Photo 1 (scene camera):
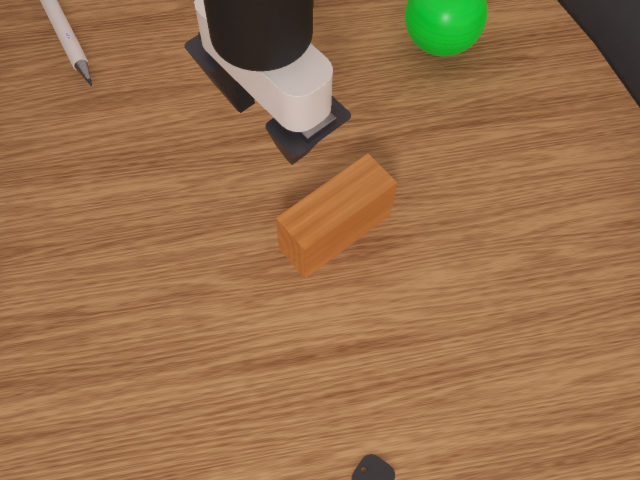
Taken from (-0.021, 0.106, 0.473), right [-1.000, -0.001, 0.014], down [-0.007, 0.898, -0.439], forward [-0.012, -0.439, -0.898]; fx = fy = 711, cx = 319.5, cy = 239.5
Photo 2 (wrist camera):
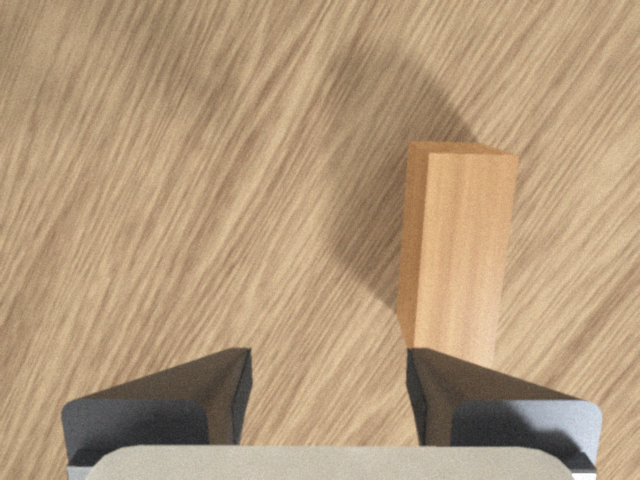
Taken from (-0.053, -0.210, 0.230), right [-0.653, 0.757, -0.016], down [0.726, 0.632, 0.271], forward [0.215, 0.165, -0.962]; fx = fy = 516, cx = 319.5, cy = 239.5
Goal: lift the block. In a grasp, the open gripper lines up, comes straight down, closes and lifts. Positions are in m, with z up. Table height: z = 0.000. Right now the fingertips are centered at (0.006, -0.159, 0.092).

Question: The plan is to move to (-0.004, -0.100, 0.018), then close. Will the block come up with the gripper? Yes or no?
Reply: Yes
